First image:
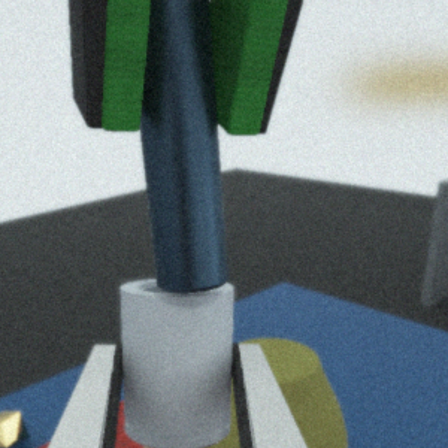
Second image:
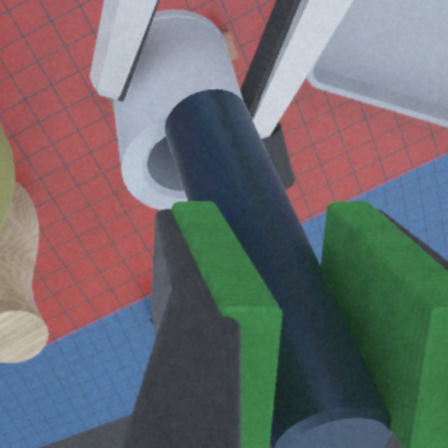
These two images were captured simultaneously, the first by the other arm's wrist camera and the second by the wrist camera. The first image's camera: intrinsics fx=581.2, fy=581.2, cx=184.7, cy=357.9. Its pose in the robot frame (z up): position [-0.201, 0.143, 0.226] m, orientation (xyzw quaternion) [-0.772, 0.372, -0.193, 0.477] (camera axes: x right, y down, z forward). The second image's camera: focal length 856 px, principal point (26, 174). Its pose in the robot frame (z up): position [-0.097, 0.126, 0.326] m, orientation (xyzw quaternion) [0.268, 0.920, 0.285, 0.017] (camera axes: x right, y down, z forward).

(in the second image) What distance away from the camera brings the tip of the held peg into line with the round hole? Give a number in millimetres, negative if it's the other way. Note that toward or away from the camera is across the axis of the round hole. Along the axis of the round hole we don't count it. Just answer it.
14
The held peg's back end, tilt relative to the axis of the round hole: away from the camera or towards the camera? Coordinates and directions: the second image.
away
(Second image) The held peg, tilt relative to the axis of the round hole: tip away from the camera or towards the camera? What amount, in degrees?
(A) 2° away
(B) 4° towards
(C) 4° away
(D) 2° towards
D
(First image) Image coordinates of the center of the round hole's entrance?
(177, 286)
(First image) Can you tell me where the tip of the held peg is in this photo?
(193, 286)
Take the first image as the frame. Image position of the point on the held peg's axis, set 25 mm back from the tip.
(183, 177)
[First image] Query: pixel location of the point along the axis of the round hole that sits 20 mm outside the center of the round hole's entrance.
(176, 208)
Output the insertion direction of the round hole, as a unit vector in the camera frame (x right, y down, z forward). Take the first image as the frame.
[0.00, 0.96, 0.28]
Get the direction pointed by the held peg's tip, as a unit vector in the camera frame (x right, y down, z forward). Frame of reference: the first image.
[0.09, 0.95, 0.31]
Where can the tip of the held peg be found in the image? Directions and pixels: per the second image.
(204, 119)
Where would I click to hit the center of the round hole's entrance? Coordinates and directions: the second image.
(189, 164)
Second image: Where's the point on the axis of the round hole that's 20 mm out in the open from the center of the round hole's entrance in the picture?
(203, 230)
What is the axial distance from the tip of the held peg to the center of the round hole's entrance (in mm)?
3
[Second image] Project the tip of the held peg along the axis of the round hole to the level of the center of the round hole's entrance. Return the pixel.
(202, 111)
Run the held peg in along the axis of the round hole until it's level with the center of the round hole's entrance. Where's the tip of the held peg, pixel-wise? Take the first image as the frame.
(193, 296)
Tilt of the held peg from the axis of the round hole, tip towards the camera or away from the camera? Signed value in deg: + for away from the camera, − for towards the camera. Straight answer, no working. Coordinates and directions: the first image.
2
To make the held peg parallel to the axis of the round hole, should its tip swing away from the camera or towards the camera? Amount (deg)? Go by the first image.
2° towards
